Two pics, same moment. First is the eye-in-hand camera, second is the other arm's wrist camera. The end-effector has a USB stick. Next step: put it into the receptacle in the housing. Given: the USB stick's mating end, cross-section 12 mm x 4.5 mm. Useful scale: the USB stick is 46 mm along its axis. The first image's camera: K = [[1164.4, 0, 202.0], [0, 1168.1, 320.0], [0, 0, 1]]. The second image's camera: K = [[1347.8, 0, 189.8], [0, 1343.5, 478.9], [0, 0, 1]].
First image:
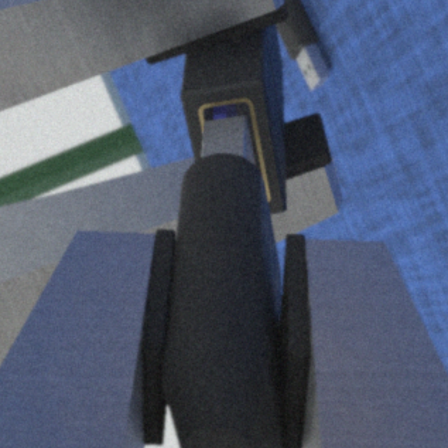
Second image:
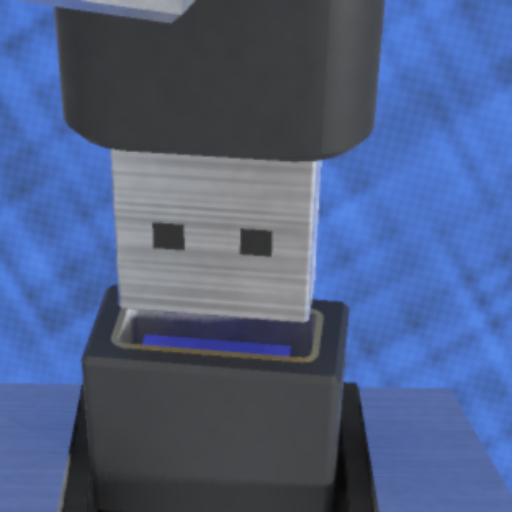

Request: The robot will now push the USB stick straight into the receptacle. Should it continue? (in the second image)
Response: Yes. It's lined up and straight, so guide it straight in.
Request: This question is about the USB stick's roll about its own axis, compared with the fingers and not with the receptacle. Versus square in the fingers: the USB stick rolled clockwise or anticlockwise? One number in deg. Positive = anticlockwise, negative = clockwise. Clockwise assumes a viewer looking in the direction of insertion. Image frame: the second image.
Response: 12
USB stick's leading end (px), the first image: (234, 167)
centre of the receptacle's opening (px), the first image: (235, 156)
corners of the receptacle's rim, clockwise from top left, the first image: (201, 108), (248, 101), (267, 201), (223, 207)
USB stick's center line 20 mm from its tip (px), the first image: (230, 277)
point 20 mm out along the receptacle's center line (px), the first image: (231, 262)
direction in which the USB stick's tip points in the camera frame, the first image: [0.04, -0.61, 0.79]
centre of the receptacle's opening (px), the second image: (218, 328)
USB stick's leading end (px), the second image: (217, 297)
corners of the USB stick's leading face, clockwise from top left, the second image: (131, 271), (314, 285), (308, 325), (118, 310)
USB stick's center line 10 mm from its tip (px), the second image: (217, 156)
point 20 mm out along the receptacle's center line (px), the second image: (217, 31)
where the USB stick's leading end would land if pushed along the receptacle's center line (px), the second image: (217, 328)
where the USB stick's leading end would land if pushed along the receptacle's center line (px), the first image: (235, 155)
